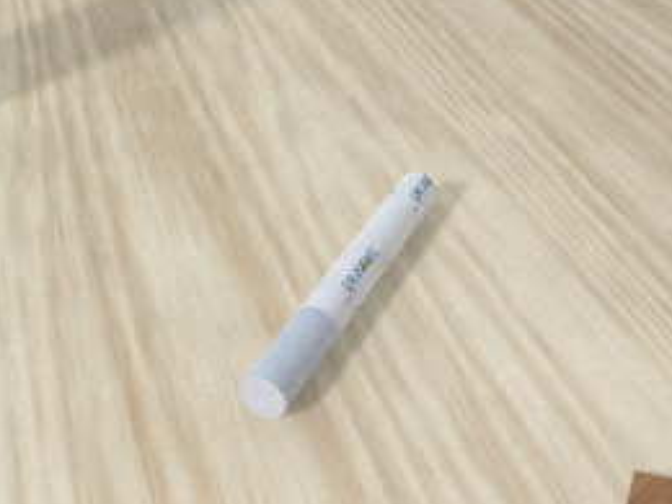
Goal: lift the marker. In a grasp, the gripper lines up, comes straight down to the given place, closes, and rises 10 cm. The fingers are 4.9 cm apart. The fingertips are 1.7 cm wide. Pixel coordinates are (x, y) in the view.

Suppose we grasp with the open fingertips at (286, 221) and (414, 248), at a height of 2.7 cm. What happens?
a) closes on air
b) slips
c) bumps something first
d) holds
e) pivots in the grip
a
